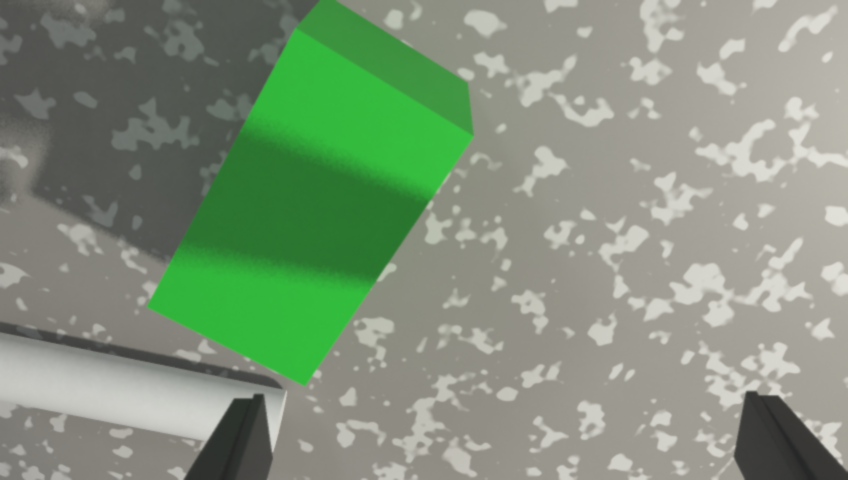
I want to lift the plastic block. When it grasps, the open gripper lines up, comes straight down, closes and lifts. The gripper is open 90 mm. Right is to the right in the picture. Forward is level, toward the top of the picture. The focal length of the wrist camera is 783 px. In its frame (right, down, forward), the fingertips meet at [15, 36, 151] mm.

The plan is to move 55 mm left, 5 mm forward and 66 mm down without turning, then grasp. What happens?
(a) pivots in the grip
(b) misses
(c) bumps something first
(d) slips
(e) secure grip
e
